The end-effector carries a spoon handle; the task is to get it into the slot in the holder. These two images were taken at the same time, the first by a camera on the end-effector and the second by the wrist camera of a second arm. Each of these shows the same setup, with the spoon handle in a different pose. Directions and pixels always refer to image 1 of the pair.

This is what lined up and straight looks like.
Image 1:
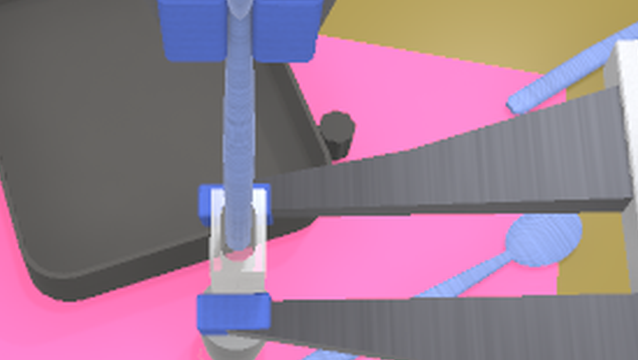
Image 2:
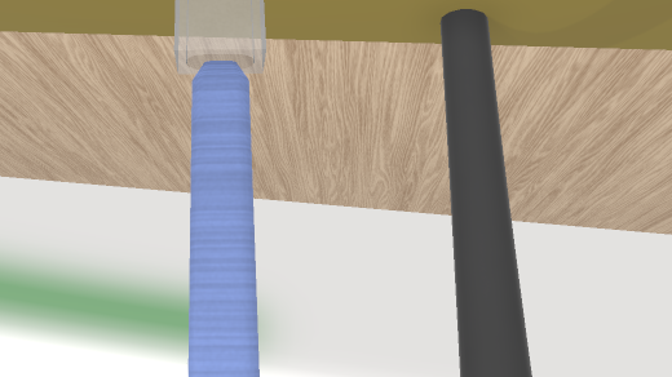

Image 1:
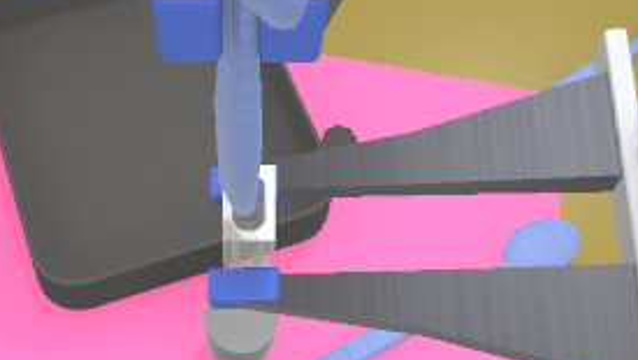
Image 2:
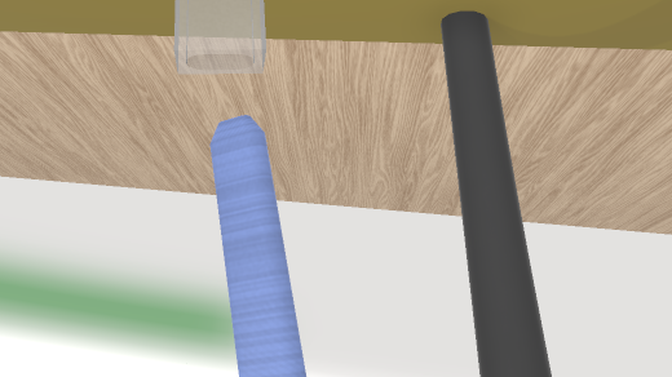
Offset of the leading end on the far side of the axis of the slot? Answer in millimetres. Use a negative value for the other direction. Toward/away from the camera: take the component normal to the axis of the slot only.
-3
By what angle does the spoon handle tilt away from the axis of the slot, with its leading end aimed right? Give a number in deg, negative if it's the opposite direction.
0
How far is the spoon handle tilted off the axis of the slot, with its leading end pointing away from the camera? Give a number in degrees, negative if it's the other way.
7
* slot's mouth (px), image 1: (249, 202)
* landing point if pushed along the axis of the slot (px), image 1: (237, 213)

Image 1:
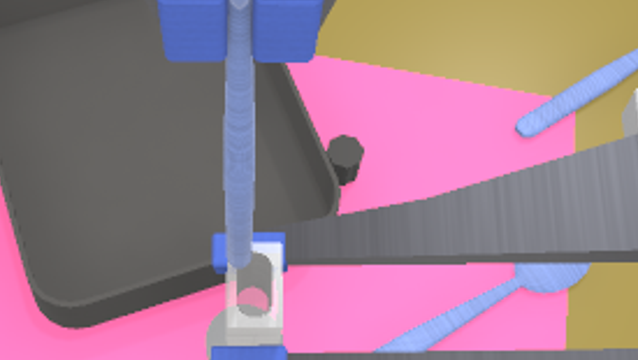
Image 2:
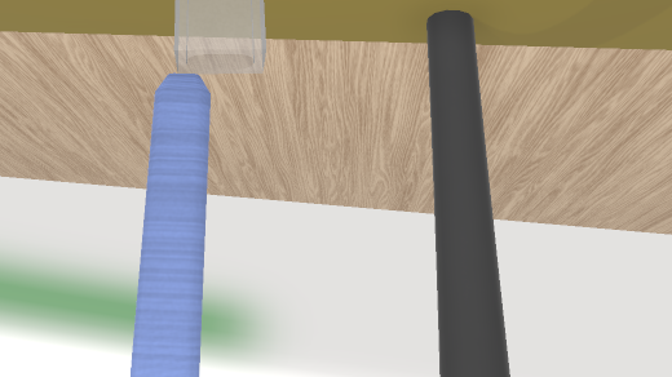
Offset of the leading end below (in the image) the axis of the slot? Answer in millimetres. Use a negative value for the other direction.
-8
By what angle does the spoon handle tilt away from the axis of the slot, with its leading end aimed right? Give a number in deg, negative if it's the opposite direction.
0
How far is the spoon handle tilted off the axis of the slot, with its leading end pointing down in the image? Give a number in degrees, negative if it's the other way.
2
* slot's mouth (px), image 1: (254, 284)
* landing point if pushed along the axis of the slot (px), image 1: (239, 249)
